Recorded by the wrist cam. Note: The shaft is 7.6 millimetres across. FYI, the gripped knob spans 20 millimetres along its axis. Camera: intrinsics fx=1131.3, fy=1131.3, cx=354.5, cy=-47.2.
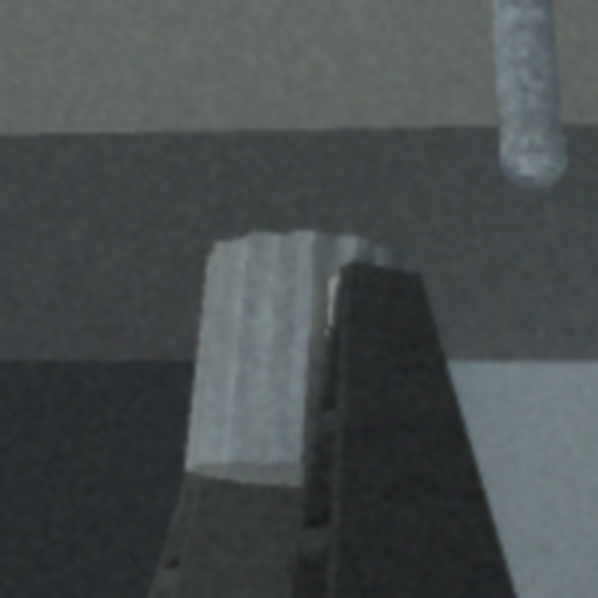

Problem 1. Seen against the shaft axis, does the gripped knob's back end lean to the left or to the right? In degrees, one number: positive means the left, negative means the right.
1
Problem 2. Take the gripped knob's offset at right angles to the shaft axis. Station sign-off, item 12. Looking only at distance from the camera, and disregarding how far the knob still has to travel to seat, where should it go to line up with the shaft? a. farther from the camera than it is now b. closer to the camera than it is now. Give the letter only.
a
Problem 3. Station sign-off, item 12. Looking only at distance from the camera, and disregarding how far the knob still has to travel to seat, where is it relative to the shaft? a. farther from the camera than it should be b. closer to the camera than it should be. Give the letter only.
b
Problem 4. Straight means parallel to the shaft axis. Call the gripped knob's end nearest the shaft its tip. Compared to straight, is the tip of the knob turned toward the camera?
Yes
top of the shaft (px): (534, 181)
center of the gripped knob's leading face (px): (310, 261)
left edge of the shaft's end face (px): (515, 181)
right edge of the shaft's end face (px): (553, 181)
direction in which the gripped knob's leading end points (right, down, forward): [0.04, -0.86, 0.51]
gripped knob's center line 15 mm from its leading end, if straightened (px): (303, 414)
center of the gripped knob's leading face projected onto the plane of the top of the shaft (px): (316, 143)
